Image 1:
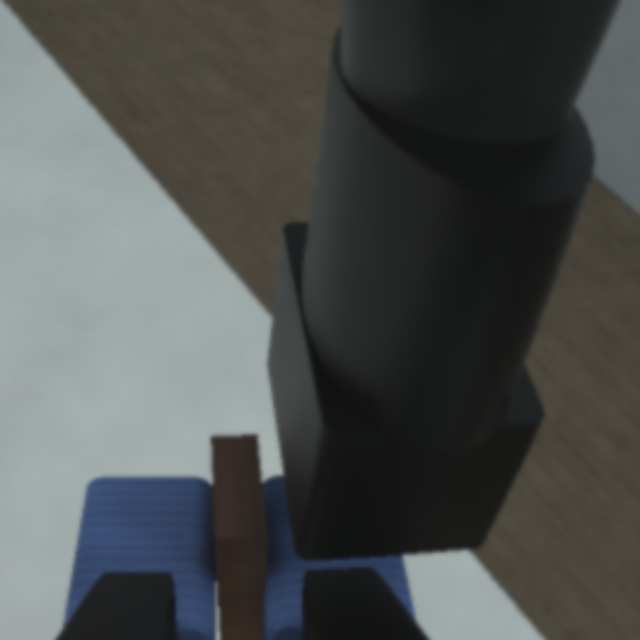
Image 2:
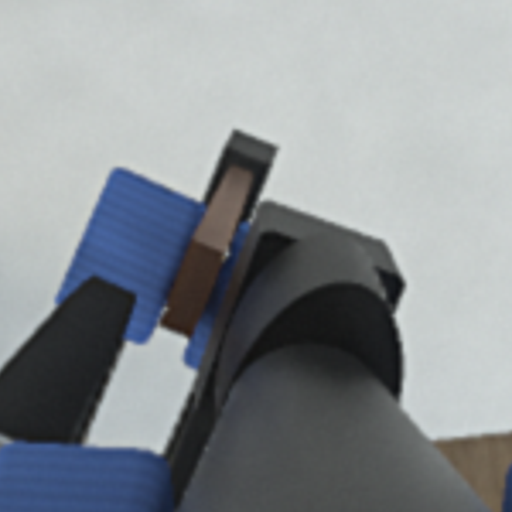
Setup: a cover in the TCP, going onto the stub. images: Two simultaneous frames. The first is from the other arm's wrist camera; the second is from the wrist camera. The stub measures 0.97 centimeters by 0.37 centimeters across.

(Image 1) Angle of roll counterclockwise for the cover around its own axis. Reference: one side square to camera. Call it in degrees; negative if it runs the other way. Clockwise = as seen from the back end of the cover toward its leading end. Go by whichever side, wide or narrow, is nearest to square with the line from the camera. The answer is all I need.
22

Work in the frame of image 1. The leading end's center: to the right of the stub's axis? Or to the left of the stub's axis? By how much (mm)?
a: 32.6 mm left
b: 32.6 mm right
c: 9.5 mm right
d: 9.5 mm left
c

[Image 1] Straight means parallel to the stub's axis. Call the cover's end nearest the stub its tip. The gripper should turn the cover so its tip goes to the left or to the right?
So the tip goes to the right.

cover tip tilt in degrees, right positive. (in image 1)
-4

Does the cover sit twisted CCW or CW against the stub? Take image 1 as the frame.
It sits twisted 2° CCW.

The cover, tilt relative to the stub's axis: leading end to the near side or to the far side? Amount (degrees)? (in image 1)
far side, 1°

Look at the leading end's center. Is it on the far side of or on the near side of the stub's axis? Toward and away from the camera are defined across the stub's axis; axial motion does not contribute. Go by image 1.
far side

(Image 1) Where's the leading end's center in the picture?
(368, 448)

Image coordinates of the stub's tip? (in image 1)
(237, 483)

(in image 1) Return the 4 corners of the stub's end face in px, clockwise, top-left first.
(210, 435), (258, 433), (267, 536), (214, 539)

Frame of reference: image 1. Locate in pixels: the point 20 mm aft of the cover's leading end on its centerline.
(423, 230)

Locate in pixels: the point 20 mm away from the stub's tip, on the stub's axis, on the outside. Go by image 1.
(235, 262)

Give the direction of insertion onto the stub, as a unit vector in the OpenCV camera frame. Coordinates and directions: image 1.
[0.00, 0.78, 0.63]

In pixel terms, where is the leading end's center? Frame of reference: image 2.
(291, 310)

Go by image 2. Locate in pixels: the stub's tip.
(191, 290)

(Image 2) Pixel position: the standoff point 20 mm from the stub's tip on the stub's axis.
(169, 342)

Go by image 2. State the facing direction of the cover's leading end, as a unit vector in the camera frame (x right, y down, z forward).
[-0.13, -0.20, 0.97]

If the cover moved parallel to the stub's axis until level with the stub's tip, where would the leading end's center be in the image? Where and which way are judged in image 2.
(291, 308)

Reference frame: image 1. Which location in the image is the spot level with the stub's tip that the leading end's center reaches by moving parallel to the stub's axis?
(367, 455)

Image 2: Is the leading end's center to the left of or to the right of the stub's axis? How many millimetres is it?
right, 10.0 mm

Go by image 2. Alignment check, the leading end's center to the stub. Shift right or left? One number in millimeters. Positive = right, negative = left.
-10.0
